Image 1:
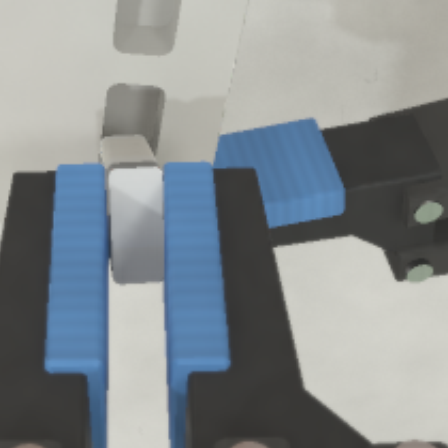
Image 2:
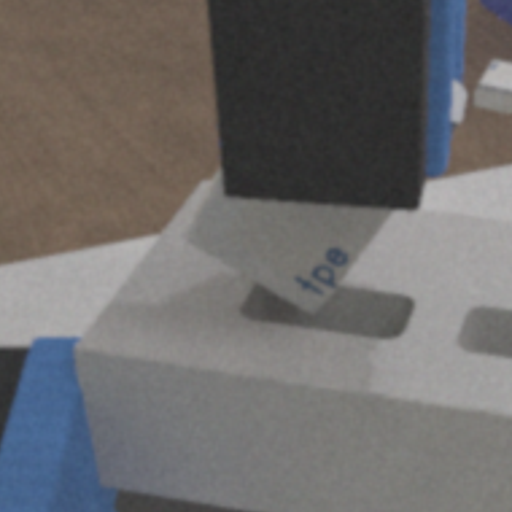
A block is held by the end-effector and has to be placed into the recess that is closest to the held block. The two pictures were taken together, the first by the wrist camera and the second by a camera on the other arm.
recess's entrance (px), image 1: (131, 130)
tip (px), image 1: (124, 185)
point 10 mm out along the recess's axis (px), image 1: (131, 178)
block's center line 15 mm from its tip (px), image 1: (132, 209)
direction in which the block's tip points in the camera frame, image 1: [-0.04, -0.26, 0.96]
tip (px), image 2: (257, 259)
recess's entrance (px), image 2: (328, 306)
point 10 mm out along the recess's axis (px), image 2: (326, 211)
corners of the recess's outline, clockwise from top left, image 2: (261, 274), (419, 296), (400, 342), (234, 317)
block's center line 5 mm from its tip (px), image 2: (282, 222)
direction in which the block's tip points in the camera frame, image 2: [-0.54, 0.58, 0.61]
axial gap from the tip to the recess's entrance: 4.0 mm
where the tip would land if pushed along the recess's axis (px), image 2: (259, 295)
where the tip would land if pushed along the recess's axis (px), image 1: (124, 166)
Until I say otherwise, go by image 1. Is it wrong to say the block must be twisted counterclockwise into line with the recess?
Yes
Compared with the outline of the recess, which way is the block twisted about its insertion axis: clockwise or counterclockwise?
It's twisted counterclockwise.
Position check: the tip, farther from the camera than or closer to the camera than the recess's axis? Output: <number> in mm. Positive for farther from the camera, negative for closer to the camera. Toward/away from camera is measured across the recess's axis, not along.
6.8
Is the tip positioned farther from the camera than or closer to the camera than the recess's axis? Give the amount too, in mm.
6.8 mm farther
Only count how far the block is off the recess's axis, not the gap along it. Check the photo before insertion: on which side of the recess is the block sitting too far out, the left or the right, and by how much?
The left, 1.0 mm
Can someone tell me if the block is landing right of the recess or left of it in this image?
It's landing left of it.
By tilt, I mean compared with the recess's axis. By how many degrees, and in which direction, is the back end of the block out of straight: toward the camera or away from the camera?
31°, toward the camera
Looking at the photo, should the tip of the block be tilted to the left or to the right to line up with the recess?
To the right.
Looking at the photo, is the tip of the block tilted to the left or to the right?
To the left.
